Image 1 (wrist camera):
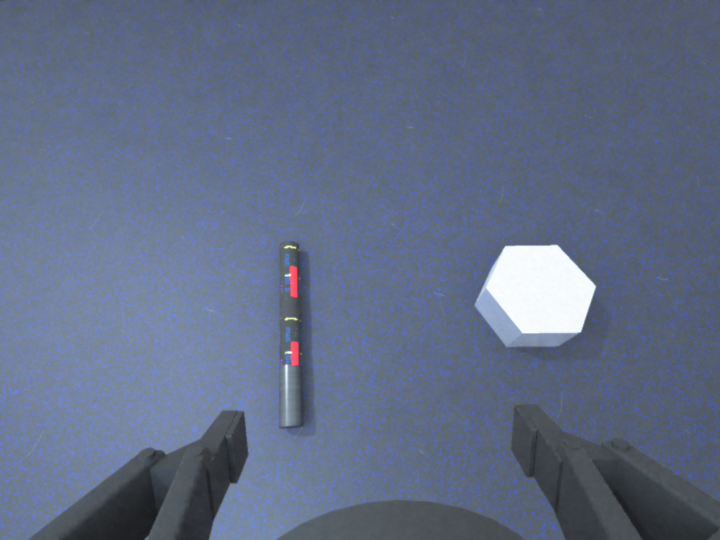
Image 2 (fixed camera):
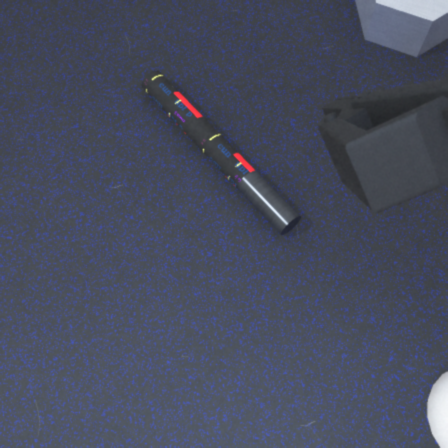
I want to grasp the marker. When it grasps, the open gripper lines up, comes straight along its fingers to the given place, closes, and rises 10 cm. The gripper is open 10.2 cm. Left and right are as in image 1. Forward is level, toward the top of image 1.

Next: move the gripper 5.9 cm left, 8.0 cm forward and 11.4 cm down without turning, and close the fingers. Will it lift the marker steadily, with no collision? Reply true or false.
true

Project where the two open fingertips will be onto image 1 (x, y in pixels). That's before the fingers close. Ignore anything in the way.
[221, 327] and [360, 324]

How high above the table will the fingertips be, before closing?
1.4 cm
